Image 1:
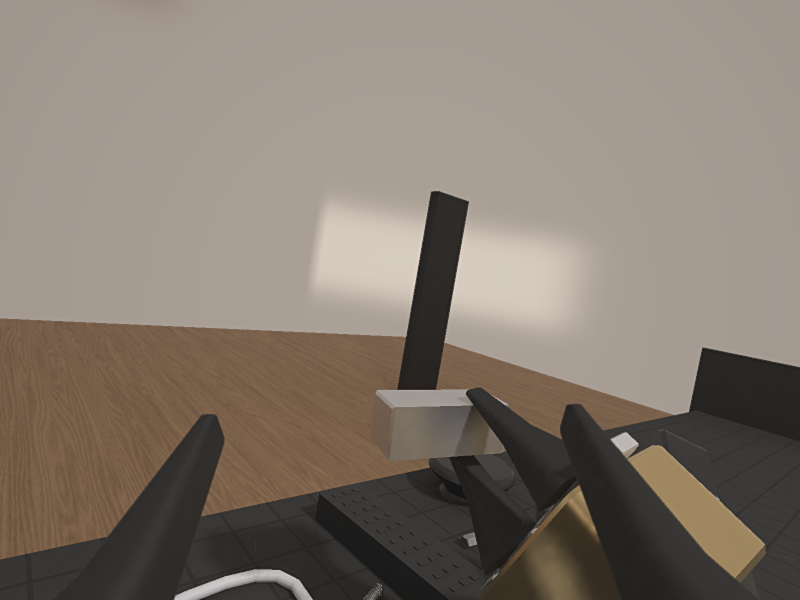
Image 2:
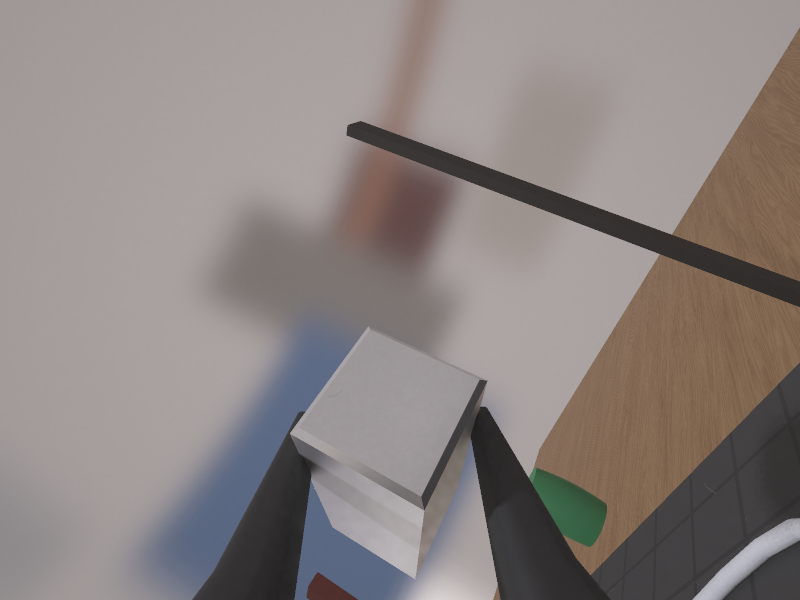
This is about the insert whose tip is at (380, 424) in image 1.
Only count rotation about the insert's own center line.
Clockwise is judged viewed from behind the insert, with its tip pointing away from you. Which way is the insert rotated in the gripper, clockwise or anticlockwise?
clockwise

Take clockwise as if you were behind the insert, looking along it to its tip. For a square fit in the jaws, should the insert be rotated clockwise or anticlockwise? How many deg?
anticlockwise, 31°

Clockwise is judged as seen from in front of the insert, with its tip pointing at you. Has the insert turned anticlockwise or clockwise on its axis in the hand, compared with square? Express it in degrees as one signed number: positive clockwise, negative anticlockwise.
-31
